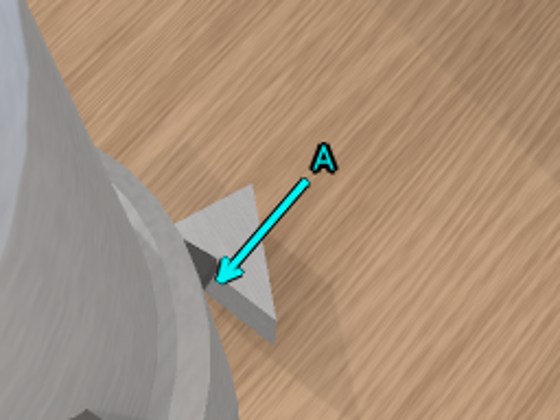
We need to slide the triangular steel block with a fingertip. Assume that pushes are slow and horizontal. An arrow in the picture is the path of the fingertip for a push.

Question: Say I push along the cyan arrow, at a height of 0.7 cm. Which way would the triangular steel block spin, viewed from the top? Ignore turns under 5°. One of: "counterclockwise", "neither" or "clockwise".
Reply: counterclockwise
